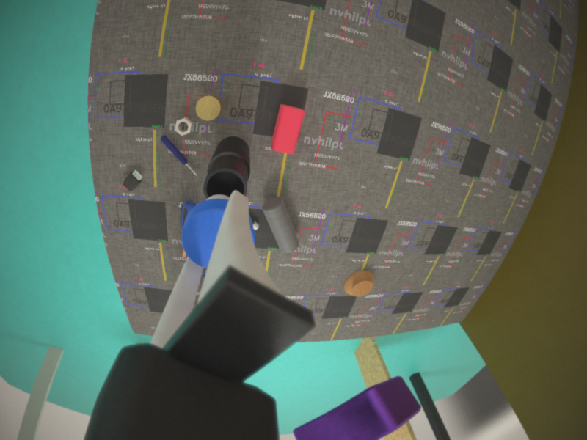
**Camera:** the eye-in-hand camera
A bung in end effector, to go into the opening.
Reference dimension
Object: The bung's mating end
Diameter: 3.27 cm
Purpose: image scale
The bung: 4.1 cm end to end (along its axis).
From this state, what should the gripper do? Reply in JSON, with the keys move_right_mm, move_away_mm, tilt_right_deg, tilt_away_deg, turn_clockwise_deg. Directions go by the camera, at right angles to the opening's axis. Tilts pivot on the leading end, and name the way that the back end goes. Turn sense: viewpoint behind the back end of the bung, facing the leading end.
{"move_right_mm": 1.4, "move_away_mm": 0.8, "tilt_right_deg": -4, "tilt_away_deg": 1, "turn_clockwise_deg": 0}
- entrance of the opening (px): [225, 189]
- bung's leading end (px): [219, 210]
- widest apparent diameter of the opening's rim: 38 px
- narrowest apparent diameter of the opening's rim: 35 px
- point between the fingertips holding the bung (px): [218, 225]
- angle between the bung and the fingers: 8.3 deg
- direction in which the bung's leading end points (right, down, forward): [-0.22, -0.51, 0.83]
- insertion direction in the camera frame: [-0.16, -0.51, 0.85]
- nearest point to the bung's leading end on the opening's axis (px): [221, 212]
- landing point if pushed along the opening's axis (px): [223, 188]
